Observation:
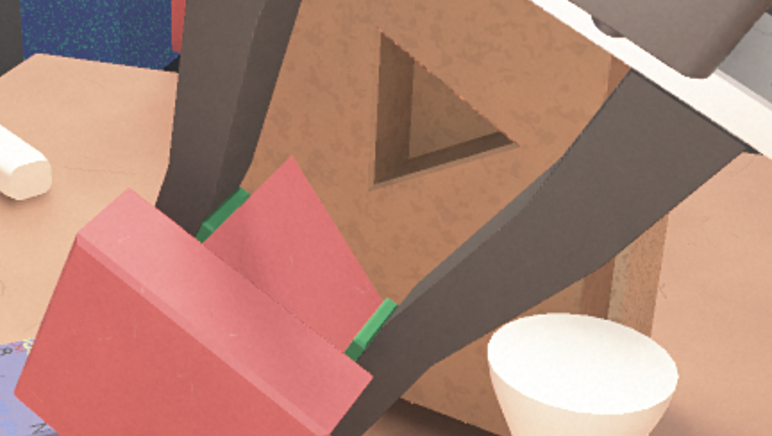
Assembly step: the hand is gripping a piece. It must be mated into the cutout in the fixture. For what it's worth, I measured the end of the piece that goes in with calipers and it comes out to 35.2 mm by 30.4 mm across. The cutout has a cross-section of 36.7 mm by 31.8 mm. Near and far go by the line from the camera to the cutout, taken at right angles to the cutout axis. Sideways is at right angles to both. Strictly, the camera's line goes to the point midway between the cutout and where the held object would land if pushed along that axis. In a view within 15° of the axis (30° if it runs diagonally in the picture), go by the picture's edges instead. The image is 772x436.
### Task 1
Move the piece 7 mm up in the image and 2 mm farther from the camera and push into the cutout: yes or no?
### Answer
No. Tilt the piece's back end 7.7 degrees up in the image and 5.2 degrees closer to the camera, pivoting on its leading end. Twist it 28.0 degrees counterclockwise, as seen from its back end. Then make that move, and push it straight in.
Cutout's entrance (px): (418, 122)
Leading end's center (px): (302, 249)
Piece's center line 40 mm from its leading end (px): (182, 380)
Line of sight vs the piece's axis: 46.8 degrees
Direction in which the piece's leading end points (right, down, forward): [0.59, -0.48, 0.65]
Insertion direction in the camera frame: [0.63, -0.33, 0.71]
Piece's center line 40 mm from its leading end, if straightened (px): (173, 346)
